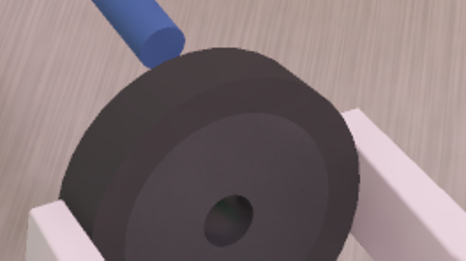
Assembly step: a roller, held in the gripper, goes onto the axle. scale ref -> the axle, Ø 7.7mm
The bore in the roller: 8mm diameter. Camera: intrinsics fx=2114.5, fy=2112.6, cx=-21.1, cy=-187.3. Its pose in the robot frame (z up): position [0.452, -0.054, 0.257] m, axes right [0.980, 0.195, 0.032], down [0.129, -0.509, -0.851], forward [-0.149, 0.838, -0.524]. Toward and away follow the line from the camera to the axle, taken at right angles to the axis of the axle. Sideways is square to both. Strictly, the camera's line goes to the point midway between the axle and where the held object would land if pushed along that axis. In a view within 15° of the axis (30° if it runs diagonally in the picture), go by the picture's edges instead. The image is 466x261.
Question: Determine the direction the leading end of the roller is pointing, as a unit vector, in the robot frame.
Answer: [-0.58, 0.79, -0.20]
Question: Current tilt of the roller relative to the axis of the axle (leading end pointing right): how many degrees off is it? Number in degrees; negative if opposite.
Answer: -7
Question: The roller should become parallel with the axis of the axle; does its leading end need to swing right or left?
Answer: Right
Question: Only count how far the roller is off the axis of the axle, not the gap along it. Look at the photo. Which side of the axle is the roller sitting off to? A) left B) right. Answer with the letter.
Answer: A
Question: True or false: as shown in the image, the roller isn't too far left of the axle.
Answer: False
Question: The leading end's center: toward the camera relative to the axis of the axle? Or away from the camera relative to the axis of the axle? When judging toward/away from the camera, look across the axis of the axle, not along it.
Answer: Away
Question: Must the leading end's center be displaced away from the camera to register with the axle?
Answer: No
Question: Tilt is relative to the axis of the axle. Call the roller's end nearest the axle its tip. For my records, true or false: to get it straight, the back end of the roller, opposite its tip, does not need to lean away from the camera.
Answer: False
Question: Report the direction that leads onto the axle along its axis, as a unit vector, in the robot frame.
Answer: [-0.58, 0.82, 0.00]
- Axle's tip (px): (162, 48)
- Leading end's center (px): (189, 185)
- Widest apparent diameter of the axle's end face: 51 px
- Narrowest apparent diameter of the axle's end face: 34 px
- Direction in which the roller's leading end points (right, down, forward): [-0.42, -0.31, 0.85]
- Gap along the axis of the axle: 21.7 mm
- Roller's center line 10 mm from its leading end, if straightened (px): (223, 229)
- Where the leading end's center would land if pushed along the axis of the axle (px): (119, 95)
